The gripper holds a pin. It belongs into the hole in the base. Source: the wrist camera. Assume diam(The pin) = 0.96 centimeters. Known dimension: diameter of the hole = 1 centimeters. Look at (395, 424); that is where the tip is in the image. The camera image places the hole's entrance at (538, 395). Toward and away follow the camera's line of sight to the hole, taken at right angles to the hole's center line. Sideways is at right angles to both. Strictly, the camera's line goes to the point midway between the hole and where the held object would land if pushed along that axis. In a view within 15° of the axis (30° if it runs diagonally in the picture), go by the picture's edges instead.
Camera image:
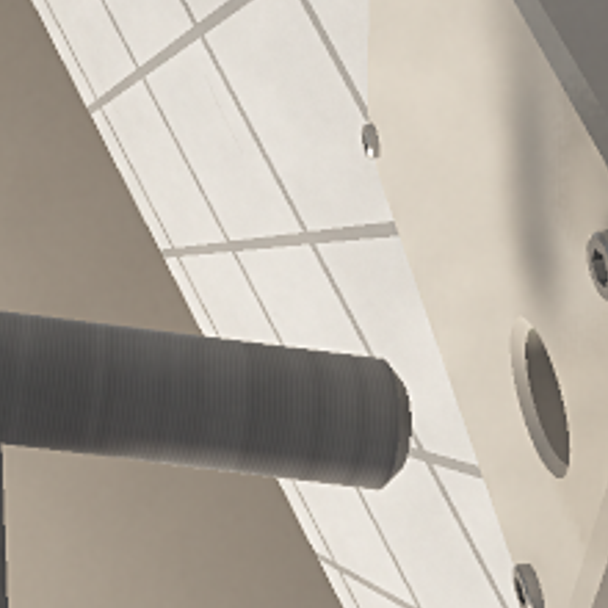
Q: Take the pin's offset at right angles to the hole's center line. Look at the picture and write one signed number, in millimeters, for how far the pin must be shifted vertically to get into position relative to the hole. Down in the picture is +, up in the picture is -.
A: -0.8 mm

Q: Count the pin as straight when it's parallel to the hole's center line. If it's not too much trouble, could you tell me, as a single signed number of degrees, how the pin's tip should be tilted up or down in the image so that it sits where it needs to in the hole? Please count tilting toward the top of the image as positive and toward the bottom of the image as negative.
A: +13°

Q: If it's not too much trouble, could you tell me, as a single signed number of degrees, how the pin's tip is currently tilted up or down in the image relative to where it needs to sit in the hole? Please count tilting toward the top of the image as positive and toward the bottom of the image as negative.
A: -13°

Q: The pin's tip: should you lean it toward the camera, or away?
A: toward

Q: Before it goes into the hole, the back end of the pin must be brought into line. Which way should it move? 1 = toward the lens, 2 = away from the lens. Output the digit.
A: 2

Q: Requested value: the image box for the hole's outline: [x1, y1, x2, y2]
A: [514, 328, 564, 465]

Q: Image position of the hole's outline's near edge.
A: (557, 393)

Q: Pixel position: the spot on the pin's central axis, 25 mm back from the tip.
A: (73, 384)

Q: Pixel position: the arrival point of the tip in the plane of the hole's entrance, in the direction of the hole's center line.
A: (540, 407)

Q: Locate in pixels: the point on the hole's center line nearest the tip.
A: (393, 413)
